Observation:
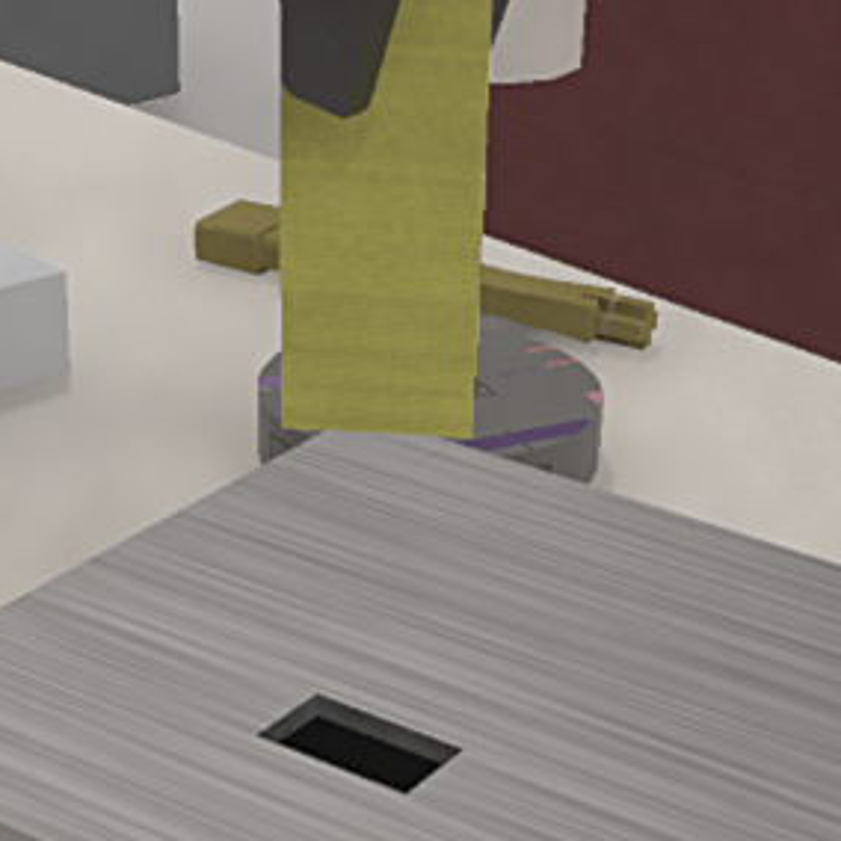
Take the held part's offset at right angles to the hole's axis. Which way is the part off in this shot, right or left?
It's off to the right.

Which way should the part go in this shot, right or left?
It should go left.

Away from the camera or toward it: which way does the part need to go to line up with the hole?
toward

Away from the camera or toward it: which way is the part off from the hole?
away

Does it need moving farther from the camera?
No.

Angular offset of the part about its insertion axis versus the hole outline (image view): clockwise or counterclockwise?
counterclockwise

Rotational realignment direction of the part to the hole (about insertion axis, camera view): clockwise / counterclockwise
clockwise

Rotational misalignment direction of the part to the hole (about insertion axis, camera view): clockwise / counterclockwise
counterclockwise

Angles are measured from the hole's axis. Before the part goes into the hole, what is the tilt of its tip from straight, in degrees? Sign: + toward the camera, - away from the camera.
-2°

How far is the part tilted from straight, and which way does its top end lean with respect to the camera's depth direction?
2 degrees, top end toward the camera
